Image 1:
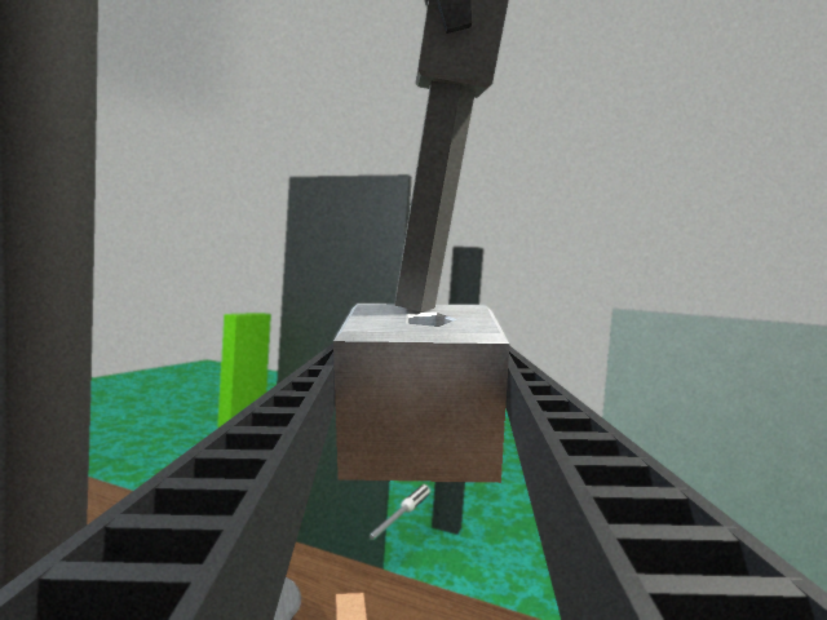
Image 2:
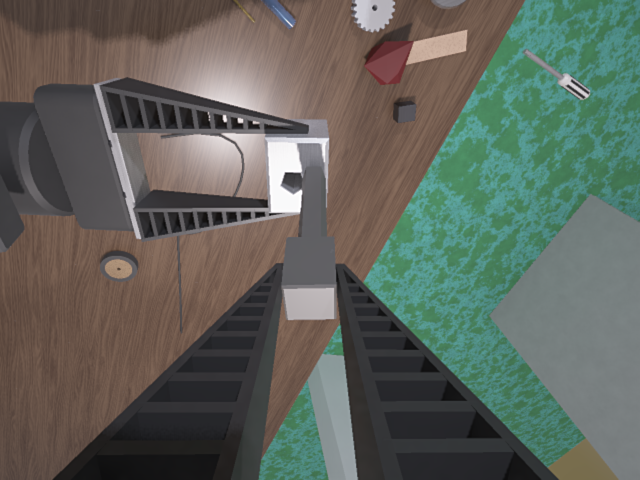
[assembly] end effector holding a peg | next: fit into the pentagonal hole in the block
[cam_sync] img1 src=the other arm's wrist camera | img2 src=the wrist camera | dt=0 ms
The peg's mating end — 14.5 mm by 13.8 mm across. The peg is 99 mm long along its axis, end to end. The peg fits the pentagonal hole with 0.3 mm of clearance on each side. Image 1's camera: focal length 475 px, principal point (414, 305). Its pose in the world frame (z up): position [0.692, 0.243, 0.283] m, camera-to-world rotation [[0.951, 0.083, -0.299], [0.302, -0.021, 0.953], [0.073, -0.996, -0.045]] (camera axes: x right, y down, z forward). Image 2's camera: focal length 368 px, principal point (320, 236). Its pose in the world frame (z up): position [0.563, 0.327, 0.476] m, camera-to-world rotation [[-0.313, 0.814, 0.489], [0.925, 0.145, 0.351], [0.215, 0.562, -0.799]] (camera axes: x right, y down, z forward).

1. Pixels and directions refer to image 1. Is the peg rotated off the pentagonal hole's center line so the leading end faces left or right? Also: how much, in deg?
left, 9°
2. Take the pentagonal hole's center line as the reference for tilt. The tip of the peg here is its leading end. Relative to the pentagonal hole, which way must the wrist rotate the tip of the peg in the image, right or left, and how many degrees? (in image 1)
Right, 9 degrees
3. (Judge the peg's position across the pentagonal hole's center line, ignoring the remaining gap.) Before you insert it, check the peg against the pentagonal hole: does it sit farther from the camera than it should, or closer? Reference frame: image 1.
Farther
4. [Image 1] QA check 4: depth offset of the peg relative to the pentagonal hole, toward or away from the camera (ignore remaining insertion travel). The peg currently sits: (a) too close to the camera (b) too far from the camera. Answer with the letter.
b
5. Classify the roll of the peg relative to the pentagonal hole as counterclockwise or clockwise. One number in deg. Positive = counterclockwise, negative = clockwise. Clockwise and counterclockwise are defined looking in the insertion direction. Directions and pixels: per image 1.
+3
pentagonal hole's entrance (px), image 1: (428, 319)
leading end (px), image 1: (412, 304)
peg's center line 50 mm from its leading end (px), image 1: (439, 152)
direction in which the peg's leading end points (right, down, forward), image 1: [-0.17, 0.95, 0.26]
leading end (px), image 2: (314, 175)
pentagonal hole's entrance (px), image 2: (293, 182)
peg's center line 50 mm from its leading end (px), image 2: (312, 227)
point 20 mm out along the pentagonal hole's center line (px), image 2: (291, 196)
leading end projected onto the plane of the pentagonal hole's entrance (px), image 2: (314, 174)
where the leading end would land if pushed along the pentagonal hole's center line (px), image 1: (412, 308)
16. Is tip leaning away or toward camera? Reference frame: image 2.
toward
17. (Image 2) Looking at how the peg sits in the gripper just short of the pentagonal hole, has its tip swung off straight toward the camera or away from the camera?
Its tip has swung 9° toward the camera.
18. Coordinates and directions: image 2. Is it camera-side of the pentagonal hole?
Yes.
